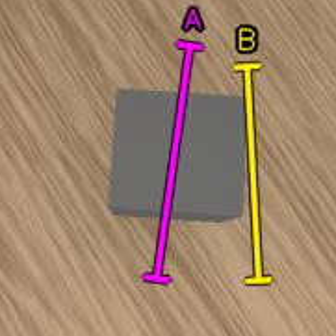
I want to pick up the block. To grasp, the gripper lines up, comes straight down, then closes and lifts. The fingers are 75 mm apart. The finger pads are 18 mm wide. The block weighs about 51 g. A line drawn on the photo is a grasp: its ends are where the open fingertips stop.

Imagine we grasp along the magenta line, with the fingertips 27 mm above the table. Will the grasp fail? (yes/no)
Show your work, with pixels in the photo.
Open fingertips: [156, 278] and [189, 45]
Way in: clear.
The fingers overlap it by 16 mm from their tips.
Width at the pads: 35 mm
Once gripped, the pads press on it head-on.
Weight: about 51 g
Center of mass: [173, 162], 1 mm horizontally from the middle of where it's gripped
The pads can hold that.
Answer: no
